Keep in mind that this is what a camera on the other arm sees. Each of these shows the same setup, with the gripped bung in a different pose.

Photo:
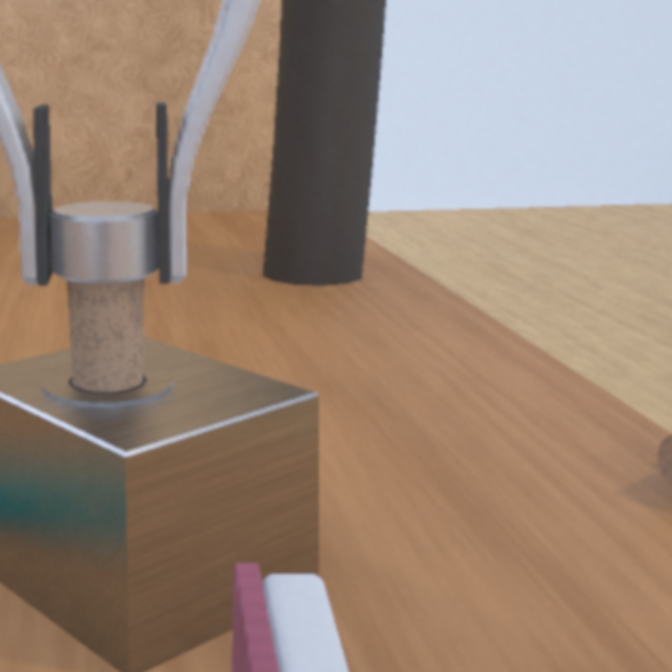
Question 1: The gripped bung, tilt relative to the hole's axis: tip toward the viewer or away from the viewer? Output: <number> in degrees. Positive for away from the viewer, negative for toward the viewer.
0

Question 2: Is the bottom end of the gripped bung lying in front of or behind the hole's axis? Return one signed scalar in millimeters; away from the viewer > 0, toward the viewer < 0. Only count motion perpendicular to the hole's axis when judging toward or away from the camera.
-0.1

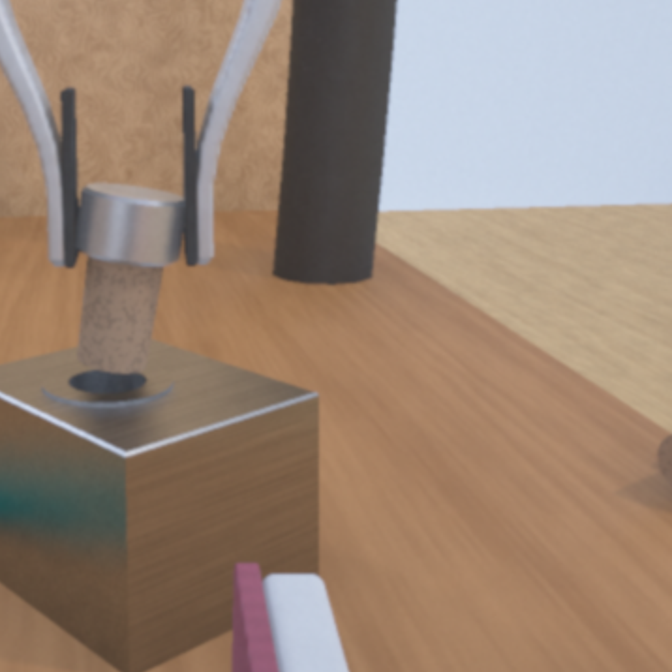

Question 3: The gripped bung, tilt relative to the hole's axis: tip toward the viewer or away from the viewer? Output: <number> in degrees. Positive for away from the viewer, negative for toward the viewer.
0

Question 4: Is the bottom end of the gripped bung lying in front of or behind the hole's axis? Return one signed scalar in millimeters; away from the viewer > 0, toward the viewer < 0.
+1.6

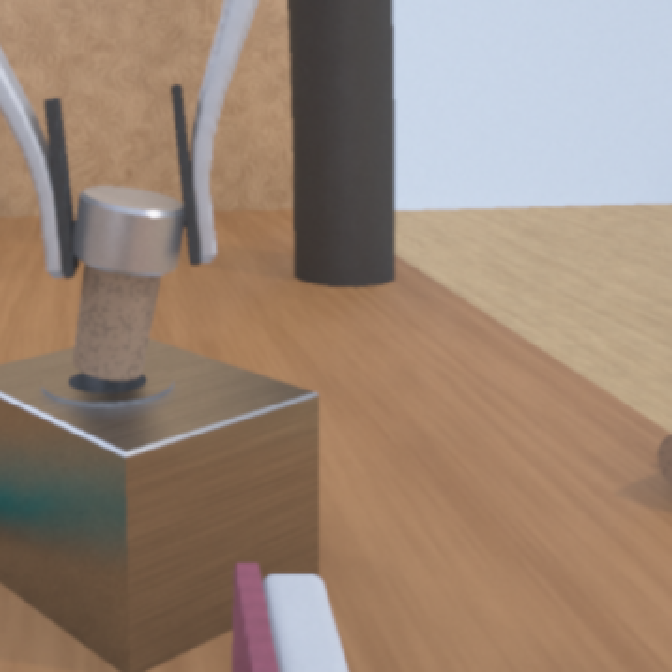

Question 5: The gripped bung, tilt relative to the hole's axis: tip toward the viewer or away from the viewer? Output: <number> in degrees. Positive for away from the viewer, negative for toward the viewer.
+4

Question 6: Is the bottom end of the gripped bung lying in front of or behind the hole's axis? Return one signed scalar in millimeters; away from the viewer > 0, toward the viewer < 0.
0.0

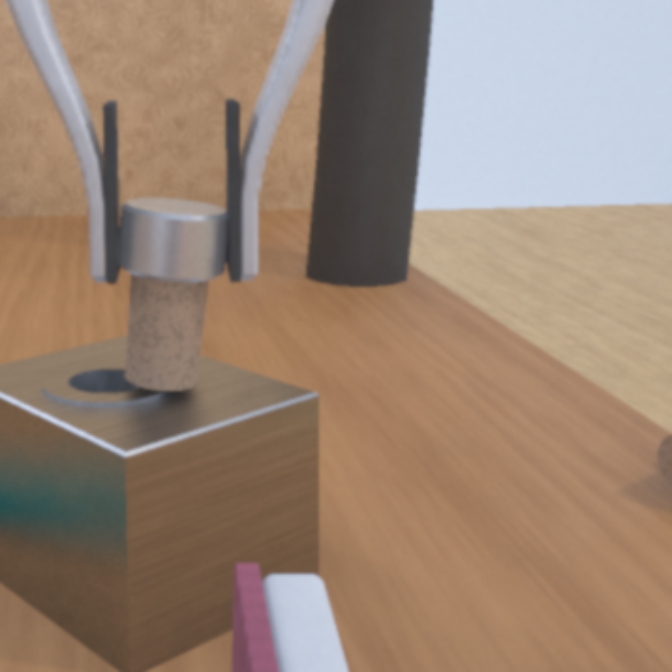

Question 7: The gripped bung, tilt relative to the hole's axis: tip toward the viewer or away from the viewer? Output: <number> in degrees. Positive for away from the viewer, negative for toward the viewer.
0

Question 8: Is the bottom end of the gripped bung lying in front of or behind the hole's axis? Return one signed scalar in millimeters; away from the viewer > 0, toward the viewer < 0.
-2.4

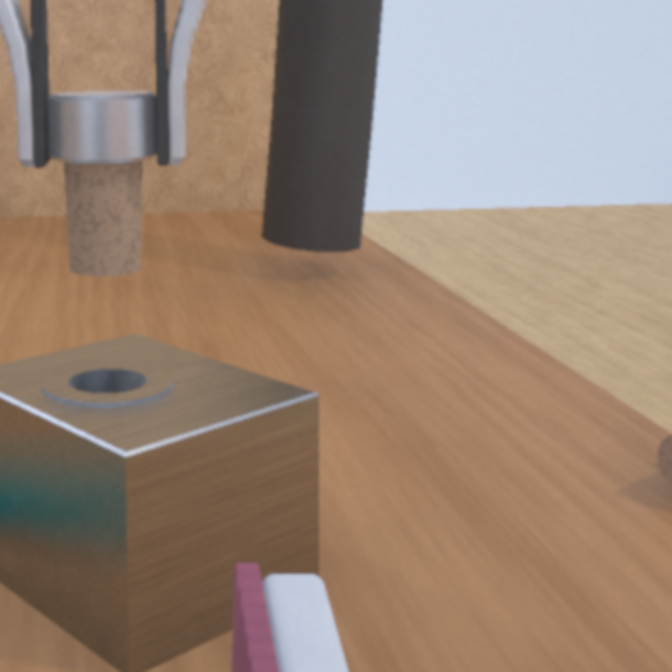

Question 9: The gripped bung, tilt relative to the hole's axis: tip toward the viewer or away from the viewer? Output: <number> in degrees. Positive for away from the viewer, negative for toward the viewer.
0

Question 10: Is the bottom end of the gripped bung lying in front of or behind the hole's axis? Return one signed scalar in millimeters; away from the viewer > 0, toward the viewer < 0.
0.0
